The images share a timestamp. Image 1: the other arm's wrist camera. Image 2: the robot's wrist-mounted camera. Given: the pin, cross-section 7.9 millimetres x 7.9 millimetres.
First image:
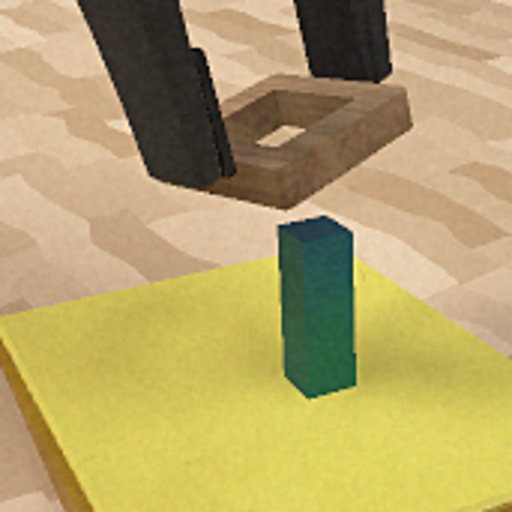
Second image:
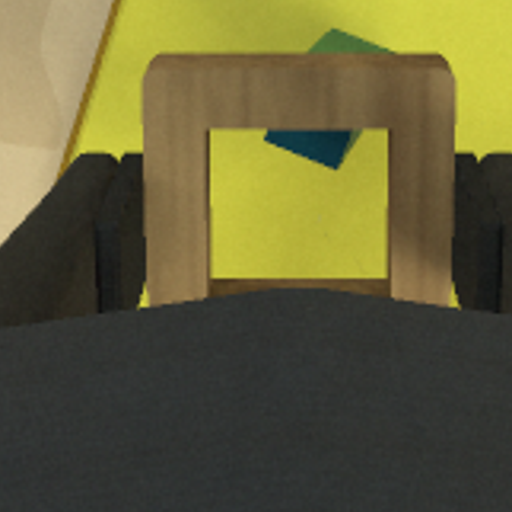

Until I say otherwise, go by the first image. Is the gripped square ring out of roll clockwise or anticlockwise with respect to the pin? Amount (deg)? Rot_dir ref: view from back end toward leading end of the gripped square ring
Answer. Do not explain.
Anticlockwise, 19.3 degrees

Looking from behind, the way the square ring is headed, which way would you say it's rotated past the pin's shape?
Counterclockwise.

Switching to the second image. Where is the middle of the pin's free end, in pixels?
(313, 119)

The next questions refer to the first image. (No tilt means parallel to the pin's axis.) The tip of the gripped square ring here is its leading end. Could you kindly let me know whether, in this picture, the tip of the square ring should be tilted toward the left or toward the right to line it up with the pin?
The tip should be tilted toward the left.

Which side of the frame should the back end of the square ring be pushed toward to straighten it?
Right

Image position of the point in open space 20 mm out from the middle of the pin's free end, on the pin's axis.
(309, 90)

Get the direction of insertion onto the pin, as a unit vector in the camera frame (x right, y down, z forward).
[0.04, 0.95, 0.32]

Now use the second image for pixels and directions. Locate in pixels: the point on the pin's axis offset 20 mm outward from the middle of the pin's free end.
(268, 174)

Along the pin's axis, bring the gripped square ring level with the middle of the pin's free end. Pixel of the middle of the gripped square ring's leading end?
(319, 165)

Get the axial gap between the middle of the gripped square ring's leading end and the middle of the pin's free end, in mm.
10.1 mm

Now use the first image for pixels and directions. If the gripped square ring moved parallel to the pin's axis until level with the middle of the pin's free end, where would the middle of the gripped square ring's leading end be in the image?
(288, 222)

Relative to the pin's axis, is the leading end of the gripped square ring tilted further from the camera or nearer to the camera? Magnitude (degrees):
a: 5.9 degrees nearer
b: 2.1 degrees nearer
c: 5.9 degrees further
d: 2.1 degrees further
c

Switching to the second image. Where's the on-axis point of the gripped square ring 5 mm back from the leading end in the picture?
(298, 214)

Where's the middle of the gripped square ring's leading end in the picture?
(298, 194)

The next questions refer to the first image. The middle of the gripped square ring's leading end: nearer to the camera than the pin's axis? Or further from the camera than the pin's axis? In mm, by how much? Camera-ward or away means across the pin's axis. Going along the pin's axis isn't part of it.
Further, 2.8 mm

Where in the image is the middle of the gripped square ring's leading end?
(285, 155)

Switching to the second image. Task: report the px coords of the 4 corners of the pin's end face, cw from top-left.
(289, 67), (364, 97), (337, 171), (263, 140)

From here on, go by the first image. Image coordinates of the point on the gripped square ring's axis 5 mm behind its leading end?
(277, 122)

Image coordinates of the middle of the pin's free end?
(314, 228)
